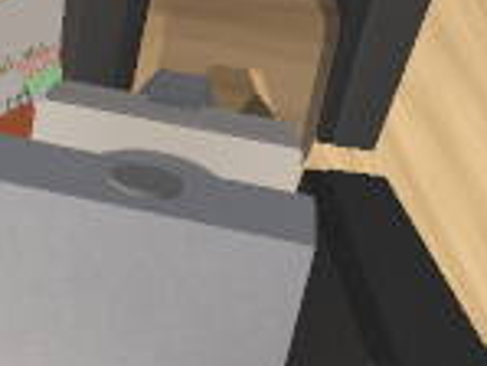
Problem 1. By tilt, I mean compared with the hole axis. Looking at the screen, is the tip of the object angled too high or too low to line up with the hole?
Too high
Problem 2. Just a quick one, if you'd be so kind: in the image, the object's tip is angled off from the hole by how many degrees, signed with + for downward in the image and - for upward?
-3°
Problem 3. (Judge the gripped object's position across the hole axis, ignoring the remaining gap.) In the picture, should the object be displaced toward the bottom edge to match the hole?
Yes
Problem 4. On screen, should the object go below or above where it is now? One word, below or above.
below
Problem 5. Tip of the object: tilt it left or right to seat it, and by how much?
Left by 13°
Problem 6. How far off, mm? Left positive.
7.3 mm
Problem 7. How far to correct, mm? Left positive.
-7.3 mm
